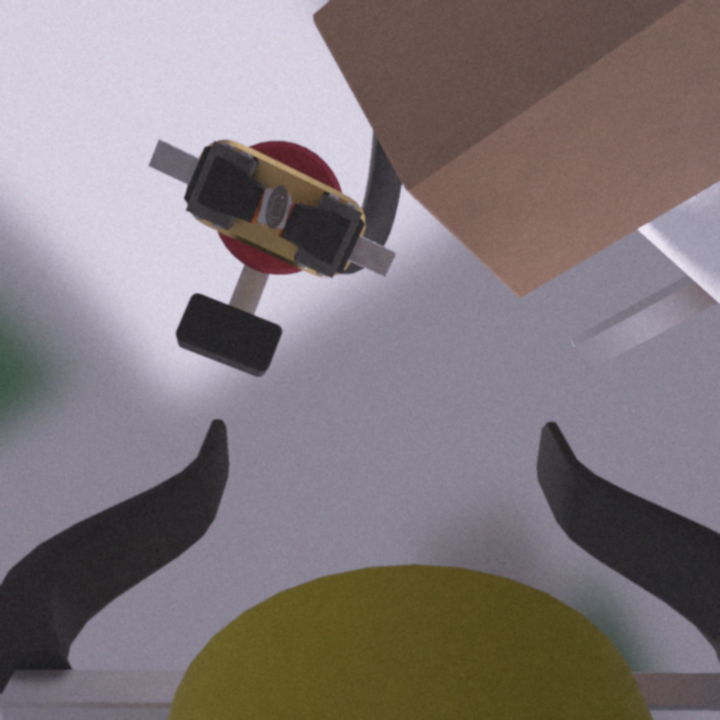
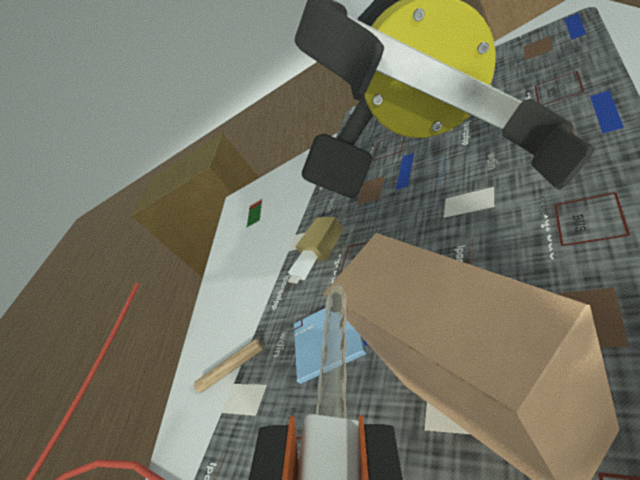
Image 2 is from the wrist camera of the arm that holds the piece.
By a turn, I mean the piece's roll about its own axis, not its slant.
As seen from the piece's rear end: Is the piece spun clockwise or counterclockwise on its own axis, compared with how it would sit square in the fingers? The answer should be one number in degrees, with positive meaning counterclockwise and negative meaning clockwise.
-9

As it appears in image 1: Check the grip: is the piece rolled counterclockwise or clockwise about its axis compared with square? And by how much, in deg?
counterclockwise, 9°

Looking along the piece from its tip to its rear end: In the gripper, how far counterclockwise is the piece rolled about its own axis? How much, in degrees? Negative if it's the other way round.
9
